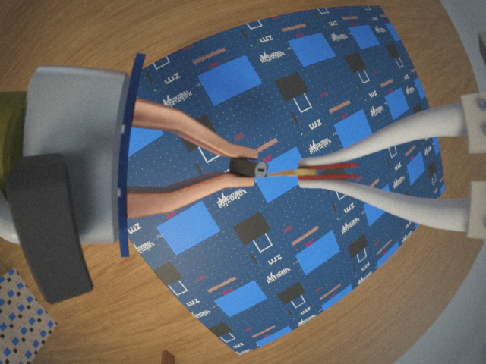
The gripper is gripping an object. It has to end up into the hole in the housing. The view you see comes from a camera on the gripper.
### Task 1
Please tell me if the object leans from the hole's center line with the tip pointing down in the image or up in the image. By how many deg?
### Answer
9° down
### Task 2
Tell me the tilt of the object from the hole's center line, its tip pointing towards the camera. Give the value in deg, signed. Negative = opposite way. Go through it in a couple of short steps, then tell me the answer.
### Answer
If it were straight, the object would be seen about 49° from end-on
It's seen about 30° from end-on
Its tail end leans 49 - 30 = 19° closer to the camera, so its tip points farther from the camera
Answer: -19
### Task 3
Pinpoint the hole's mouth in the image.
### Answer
[261, 170]
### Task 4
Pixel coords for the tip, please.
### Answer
[270, 174]
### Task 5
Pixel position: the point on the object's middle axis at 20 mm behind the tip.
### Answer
[285, 173]
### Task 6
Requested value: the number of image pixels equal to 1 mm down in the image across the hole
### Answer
1.3
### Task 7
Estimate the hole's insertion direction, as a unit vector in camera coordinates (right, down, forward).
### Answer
[-0.64, -0.21, 0.74]
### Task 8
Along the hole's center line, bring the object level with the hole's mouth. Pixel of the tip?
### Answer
[262, 172]
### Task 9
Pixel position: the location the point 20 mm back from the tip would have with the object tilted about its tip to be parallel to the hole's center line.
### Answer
[292, 180]
